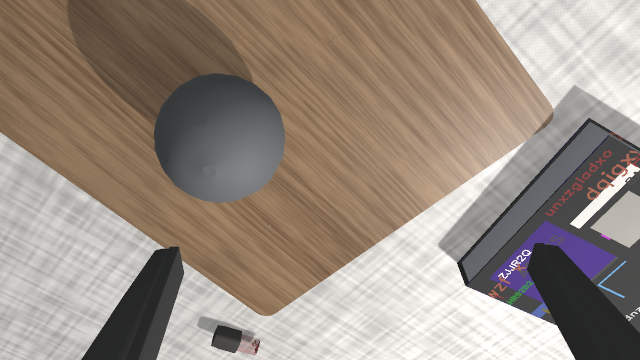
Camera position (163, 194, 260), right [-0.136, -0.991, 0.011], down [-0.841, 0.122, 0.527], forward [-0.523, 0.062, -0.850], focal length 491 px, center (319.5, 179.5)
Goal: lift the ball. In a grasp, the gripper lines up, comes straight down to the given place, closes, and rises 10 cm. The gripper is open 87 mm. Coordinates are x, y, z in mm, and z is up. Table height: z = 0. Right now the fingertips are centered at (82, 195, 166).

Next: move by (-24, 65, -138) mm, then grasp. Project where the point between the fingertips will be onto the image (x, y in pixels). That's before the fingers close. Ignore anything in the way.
(218, 130)

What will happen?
It's held firmly, and lifts cleanly.
